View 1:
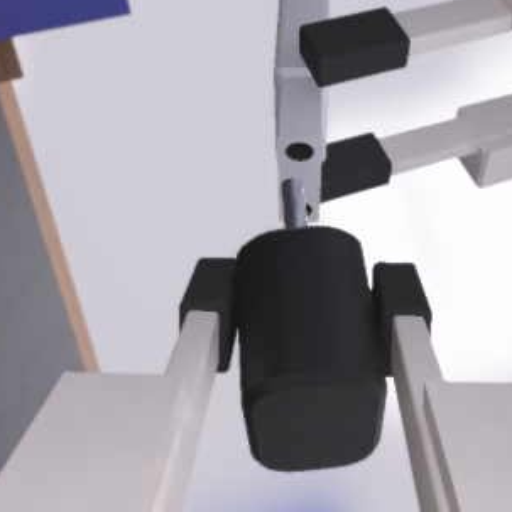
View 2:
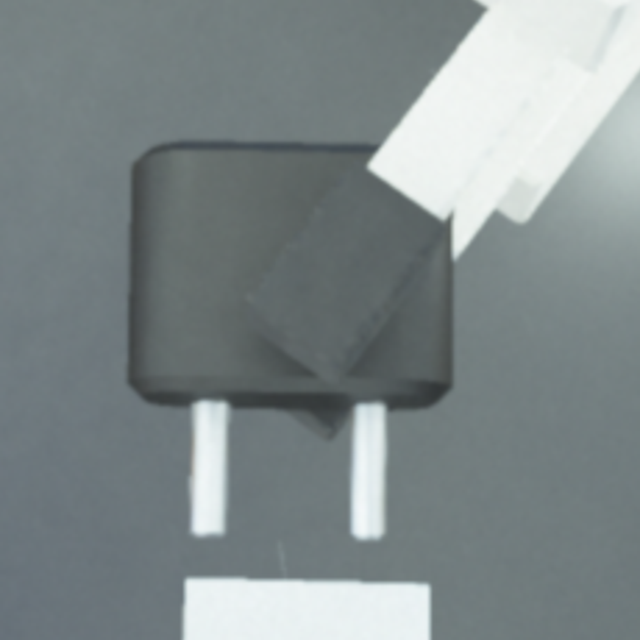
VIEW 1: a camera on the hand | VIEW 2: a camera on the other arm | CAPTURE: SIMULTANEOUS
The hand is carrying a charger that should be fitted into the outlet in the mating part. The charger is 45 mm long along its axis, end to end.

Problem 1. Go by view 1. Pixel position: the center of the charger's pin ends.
[293, 211]

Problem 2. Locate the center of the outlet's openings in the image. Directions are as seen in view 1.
[299, 182]

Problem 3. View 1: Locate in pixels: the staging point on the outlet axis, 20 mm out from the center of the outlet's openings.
[296, 264]

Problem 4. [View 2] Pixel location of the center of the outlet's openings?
[307, 585]

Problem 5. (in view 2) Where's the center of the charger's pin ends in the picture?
[287, 537]

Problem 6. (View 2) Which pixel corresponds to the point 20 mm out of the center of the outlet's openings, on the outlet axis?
[311, 419]

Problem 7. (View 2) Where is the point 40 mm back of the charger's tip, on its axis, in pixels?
[292, 207]

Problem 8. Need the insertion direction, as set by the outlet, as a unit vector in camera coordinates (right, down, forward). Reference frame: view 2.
[-0.02, 0.99, -0.16]

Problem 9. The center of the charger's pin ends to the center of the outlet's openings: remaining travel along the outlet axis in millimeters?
5.8 mm

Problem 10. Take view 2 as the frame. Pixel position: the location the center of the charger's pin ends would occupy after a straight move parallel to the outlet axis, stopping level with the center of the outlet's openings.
[286, 585]

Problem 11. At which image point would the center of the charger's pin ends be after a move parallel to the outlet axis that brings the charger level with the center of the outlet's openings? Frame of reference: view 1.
[293, 189]

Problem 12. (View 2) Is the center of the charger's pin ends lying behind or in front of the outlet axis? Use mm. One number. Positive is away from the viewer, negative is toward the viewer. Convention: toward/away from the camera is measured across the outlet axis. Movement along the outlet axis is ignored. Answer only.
1.2

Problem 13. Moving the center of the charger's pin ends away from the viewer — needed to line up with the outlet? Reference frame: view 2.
No

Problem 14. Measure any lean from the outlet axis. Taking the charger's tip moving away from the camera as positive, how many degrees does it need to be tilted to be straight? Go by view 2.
-6.6°

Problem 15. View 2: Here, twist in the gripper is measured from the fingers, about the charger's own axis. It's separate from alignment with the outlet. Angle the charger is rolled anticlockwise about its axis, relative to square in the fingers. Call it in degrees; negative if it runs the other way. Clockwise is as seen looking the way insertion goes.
1.6

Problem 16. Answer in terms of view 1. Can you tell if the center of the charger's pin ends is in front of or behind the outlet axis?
Behind

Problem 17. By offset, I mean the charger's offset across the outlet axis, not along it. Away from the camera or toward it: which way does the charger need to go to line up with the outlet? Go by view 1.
toward
